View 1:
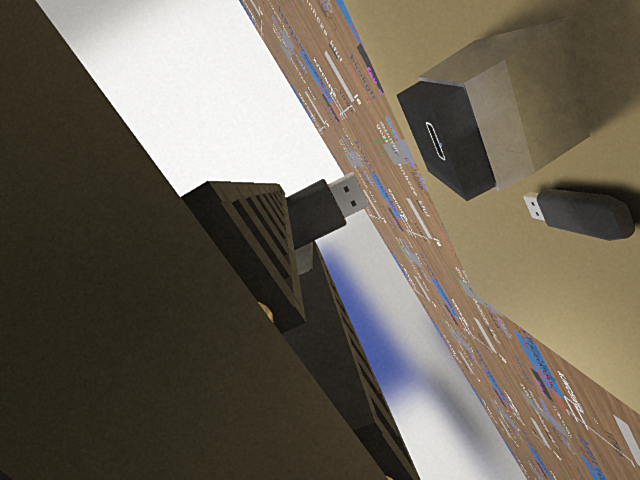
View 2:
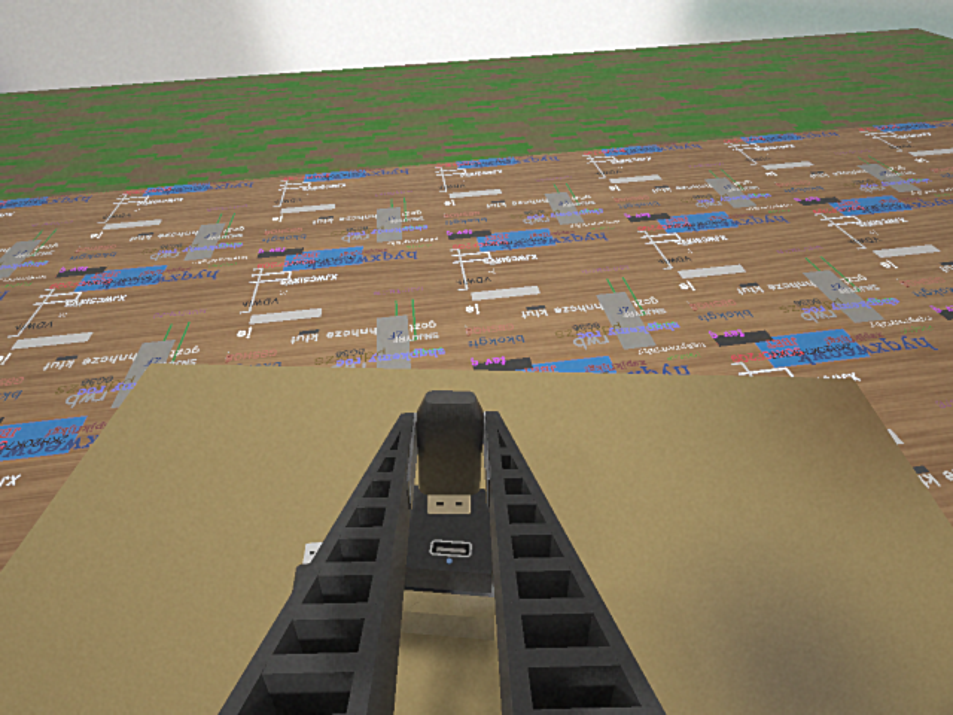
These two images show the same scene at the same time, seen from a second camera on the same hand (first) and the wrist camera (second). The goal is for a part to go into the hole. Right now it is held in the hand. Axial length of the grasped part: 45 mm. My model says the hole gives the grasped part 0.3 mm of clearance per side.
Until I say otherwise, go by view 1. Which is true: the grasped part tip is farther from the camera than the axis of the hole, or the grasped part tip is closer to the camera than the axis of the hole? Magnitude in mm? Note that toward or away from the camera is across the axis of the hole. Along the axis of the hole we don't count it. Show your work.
View 1: tip at [361, 188], hole at [435, 141]
View 2: tip at [449, 508], hole at [450, 548]
Let g be the gap along the axis, d the offset away from view 1's camera, and s the offset downward in view 1
s ≈ 2.0 mm
In view 1 it looks 28.8 mm out along the axis: 0.97 g + 0.25 d = 28.8
In view 2 it looks 11.8 mm out along the axis: 0.6 g + 0.78 d - 0.18 s = 11.8
Solving: g = 32.0 mm, d = -9.0 mm
Answer: 9.0 mm closer
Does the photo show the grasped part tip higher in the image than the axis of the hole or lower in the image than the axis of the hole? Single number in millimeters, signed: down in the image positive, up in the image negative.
2.0
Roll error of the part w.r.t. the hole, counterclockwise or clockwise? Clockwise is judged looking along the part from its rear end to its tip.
counterclockwise
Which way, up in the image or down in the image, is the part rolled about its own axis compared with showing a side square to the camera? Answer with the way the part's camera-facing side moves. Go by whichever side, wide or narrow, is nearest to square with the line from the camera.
down
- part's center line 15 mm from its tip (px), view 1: [324, 207]
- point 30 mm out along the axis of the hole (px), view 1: [363, 181]
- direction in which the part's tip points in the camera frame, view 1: [0.89, -0.43, -0.16]
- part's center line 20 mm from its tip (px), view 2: [449, 462]
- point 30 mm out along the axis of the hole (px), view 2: [448, 491]
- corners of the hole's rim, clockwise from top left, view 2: [433, 541], [470, 544], [469, 555], [431, 553]
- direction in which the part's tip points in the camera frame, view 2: [-0.02, 0.86, 0.51]
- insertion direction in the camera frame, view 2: [0.01, 0.85, 0.52]
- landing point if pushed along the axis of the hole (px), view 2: [452, 570]
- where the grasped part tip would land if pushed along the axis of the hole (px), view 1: [444, 142]
